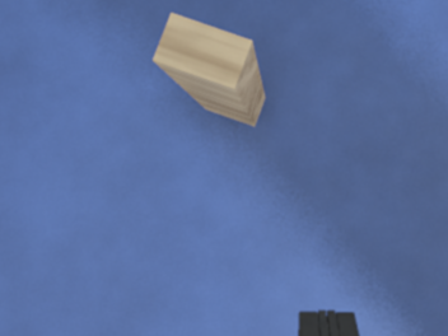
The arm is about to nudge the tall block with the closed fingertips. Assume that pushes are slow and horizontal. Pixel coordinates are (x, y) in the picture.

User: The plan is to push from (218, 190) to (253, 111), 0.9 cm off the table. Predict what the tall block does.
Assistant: It slides, and turns counterclockwise by about 45° (seen from above).
